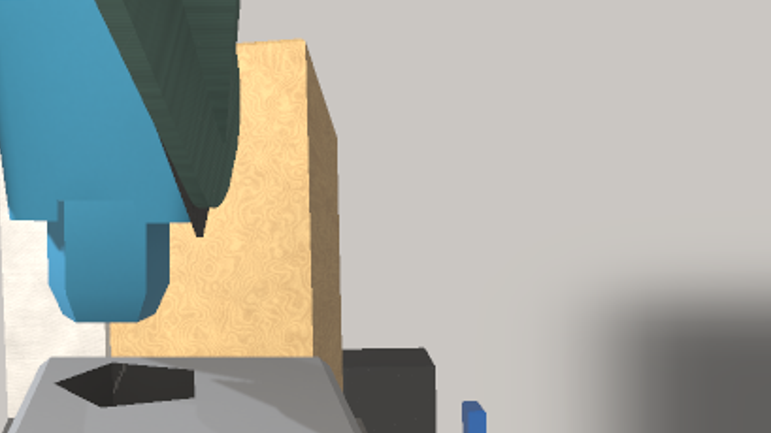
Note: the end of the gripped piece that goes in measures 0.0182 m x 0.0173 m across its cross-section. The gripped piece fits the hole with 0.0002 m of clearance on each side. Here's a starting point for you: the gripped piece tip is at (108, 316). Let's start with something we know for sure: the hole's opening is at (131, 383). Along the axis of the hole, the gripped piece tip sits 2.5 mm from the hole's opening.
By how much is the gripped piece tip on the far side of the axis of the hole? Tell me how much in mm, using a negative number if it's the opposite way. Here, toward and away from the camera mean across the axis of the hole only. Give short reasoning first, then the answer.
Tip at (108, 316), hole at (131, 383)
Gap along the axis ≈ 2.5 mm
Pushed straight in, it lands at (108, 332)
Its miss has a component of 50.6 px away from the camera
Scale that way ≈ 2.02 px/mm
Offset = 50.6 / 2.02 = 25.0 mm
Answer: 25.0

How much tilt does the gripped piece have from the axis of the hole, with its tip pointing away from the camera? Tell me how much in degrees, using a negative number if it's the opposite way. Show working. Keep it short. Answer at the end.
If it were straight, the gripped piece would be seen about 76° from end-on
It's seen about 81° from end-on
Its rear end leans 81 - 76 = 5° away from the camera, so its tip points toward the camera
Answer: -5

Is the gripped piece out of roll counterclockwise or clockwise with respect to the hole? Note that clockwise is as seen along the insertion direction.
Clockwise

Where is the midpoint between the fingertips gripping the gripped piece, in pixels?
(101, 160)

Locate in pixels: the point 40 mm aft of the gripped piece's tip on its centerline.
(105, 38)

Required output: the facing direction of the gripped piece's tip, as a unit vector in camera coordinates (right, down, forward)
[0.00, 0.99, 0.16]

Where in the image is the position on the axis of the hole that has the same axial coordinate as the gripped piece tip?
(131, 364)
